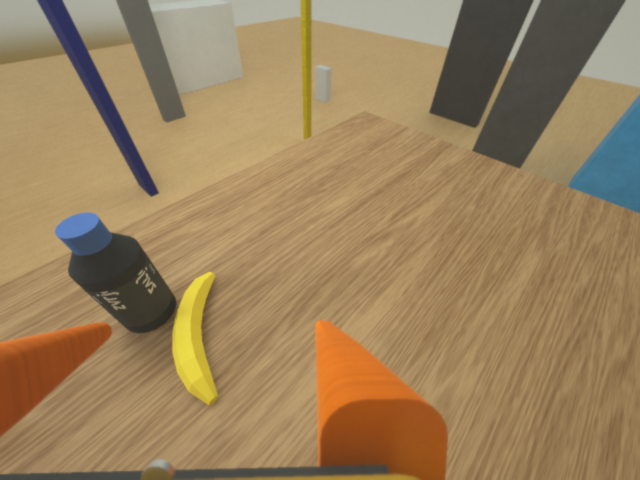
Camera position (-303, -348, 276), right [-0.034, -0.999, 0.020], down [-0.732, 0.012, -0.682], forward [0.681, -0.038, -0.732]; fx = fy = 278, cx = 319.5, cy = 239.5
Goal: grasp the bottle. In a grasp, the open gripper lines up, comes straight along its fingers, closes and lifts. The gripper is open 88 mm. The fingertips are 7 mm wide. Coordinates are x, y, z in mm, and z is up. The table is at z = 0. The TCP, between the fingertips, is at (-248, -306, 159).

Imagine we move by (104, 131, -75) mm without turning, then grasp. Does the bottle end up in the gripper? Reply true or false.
true

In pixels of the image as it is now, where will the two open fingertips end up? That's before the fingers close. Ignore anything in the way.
(59, 257) and (162, 257)
